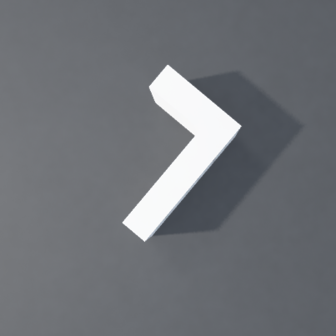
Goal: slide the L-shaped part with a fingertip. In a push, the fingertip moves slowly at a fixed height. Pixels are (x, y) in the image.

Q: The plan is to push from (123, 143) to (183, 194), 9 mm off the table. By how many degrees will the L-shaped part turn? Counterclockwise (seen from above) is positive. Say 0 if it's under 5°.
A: 26
